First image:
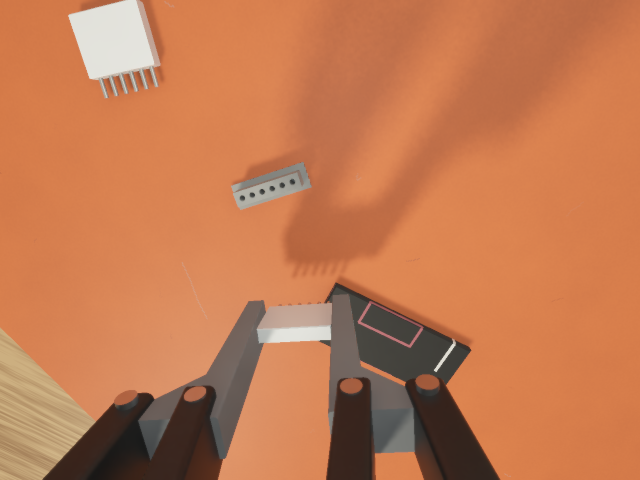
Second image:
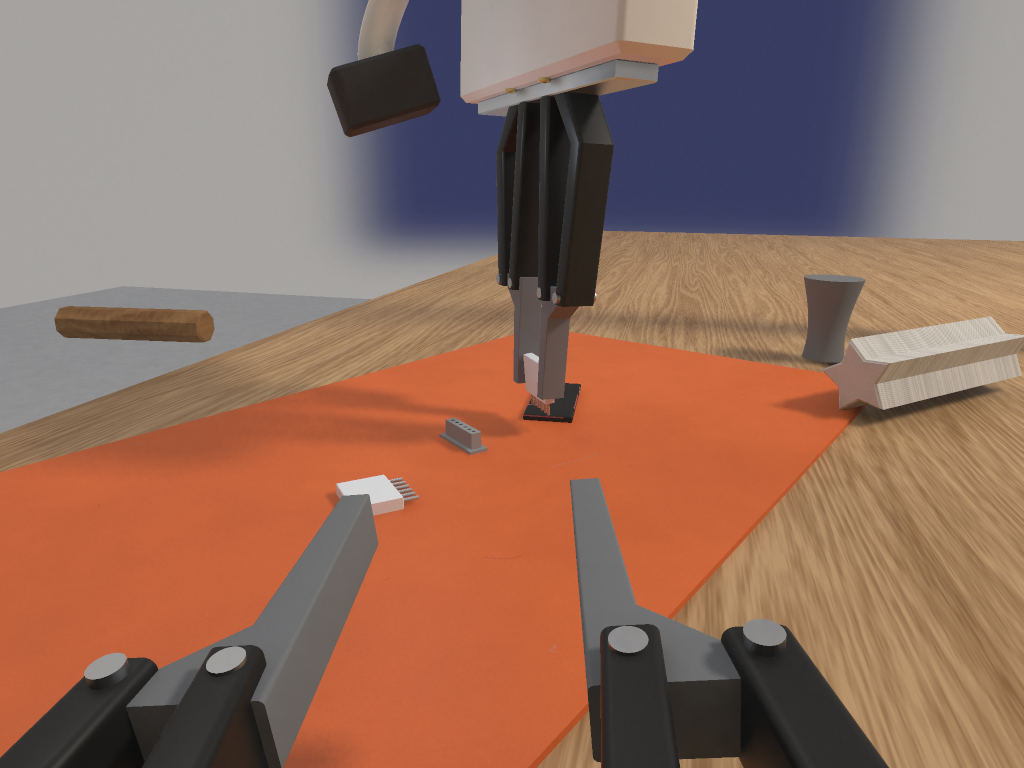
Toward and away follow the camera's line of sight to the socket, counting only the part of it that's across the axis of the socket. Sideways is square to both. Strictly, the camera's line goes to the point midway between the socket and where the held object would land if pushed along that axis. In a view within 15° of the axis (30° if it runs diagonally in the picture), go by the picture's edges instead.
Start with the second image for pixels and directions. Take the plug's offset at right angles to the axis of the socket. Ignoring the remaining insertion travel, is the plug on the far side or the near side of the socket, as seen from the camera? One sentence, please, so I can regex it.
It is on the far side.
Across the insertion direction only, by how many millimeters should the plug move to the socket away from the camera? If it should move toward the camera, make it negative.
-23 mm
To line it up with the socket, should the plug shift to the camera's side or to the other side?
the camera's side
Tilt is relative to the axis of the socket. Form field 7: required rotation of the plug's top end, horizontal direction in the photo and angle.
Right, 5°
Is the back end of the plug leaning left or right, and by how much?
Left, 5°
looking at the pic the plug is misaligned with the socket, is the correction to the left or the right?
to the left
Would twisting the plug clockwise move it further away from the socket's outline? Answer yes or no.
Yes
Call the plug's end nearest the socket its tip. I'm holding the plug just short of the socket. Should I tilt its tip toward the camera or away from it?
Toward the camera.
